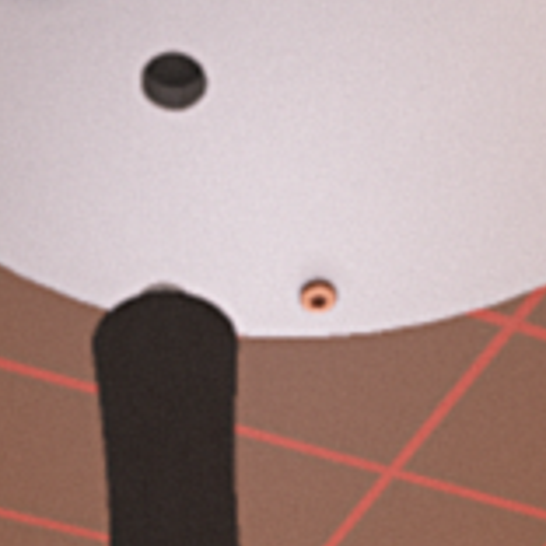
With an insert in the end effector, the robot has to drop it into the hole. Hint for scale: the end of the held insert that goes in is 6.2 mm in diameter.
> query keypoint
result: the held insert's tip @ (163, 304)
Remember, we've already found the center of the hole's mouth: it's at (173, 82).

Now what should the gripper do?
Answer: Swing the insert's tail end 4° left, pivoting on its tip. Move the insert 3.0 mm closer to the camera. Then slide it straight in.
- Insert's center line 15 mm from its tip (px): (168, 418)
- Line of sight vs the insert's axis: 44°
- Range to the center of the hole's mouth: 16.7 cm
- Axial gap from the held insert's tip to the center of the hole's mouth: 29.3 mm
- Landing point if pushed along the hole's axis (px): (171, 106)
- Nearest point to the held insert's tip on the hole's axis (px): (165, 282)
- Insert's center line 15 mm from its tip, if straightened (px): (158, 420)
